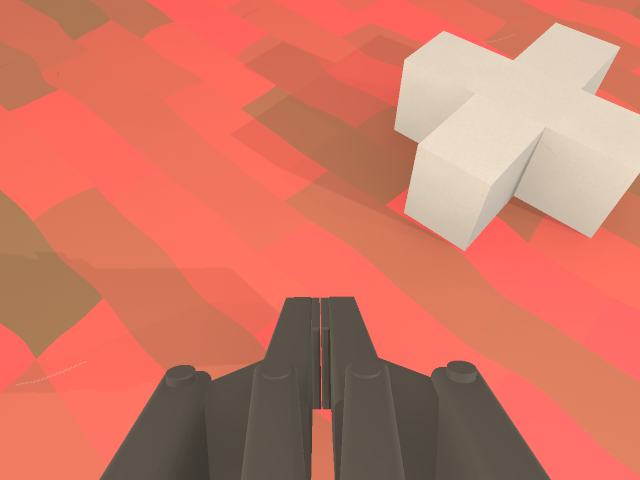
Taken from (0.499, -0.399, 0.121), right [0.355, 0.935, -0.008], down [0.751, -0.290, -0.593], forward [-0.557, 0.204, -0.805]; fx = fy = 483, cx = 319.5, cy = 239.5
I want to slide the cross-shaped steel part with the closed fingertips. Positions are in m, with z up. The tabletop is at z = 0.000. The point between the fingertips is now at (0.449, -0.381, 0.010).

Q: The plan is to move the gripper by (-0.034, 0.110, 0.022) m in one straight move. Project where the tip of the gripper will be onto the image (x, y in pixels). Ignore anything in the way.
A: (625, 81)

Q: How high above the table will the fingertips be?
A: 0.032 m

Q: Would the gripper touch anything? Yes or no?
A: Yes

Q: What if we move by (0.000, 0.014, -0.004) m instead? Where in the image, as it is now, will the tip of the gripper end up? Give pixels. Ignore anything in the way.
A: (372, 321)

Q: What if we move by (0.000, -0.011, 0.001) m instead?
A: (276, 347)
